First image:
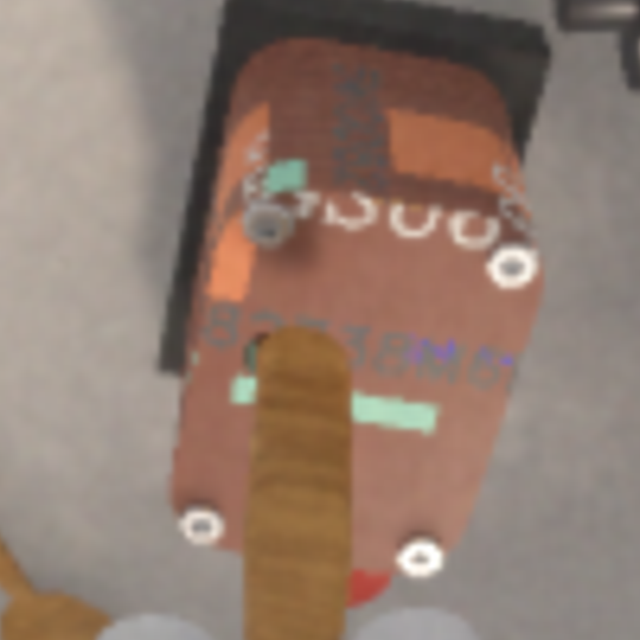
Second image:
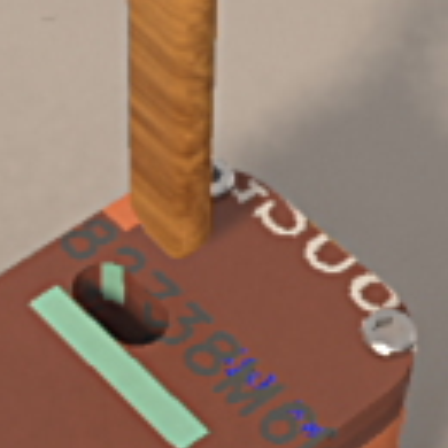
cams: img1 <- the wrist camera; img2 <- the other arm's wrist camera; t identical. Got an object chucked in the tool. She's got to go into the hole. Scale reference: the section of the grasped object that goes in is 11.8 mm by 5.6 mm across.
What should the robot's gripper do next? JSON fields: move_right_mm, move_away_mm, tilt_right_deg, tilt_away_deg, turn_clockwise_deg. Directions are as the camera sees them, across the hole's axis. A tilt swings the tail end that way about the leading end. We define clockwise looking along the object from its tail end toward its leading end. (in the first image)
{"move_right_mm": -1.2, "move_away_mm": 7.7, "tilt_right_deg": 1, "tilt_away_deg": 1, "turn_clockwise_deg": -2}
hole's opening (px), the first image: [294, 360]
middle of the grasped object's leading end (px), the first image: [304, 338]
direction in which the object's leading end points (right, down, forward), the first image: [0.04, -0.37, 0.93]
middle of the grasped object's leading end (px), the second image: [168, 238]
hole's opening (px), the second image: [119, 304]
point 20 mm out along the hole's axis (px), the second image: [117, 194]
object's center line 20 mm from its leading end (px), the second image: [170, 120]
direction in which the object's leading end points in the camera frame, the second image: [0.03, 0.65, 0.76]
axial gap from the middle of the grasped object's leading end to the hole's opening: 6.0 mm
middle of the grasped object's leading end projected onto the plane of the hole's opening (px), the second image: [168, 270]
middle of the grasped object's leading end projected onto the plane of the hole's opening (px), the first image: [304, 312]

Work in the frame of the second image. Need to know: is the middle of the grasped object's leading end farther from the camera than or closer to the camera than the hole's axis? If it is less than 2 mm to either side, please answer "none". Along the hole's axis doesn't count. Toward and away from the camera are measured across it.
farther

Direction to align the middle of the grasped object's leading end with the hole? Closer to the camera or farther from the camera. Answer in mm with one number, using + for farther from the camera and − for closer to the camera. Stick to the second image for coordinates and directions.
-5.2
